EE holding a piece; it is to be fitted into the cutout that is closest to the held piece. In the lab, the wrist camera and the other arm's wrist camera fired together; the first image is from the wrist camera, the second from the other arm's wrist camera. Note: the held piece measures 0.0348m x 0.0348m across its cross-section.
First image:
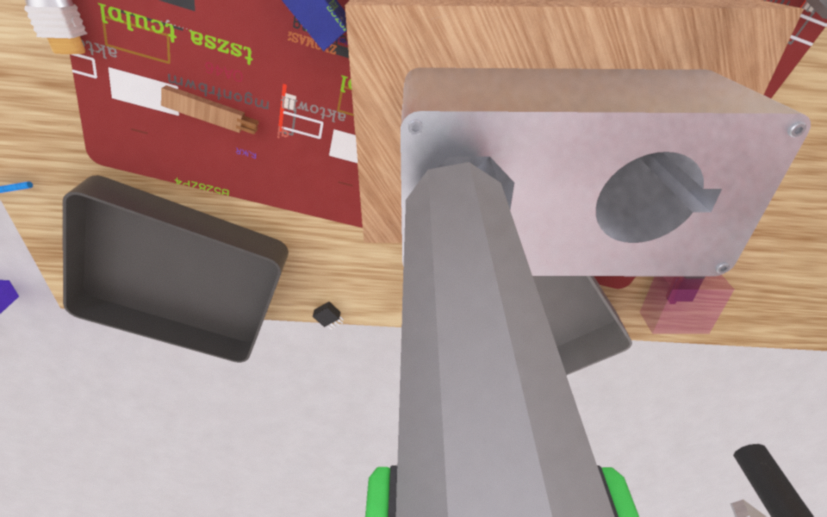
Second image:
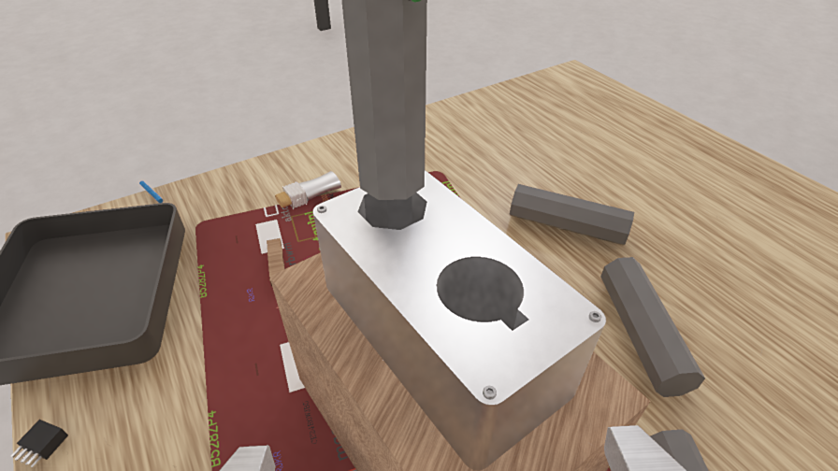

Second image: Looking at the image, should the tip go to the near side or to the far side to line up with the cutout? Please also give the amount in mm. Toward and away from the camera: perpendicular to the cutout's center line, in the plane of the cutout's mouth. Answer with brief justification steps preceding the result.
The second image: tip at x=392, y=179, cutout at x=392, y=206
The first image: tip at x=455, y=208, cutout at x=466, y=199
Let g be the gap along the axis, d the offset away from the second image's camera, and s the offset to the right in the second image
s ≈ 0.3 mm
In the second image it looks 14.8 mm out along the axis: 0.77 g + 0.64 d = 14.8
In the first image it looks 2.4 mm out along the axis: 0.5 g - 0.63 d - 0.6 s = 2.4
Solving: g = 13.6 mm, d = 6.7 mm
=> 6.7 mm to the near side
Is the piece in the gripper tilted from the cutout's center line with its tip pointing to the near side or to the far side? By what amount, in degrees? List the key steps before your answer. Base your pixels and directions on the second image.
If it were straight, the piece would be seen about 53° from end-on
It's seen about 53° from end-on
Its tail end leans 53 - 53 = 0°
=> 0°
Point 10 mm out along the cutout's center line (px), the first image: x=468, y=212
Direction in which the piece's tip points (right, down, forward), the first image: [0.00, -0.60, 0.80]
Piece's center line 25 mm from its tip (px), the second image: x=390, y=140
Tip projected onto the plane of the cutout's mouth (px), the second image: x=393, y=199
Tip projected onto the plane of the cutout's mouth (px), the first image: x=452, y=190
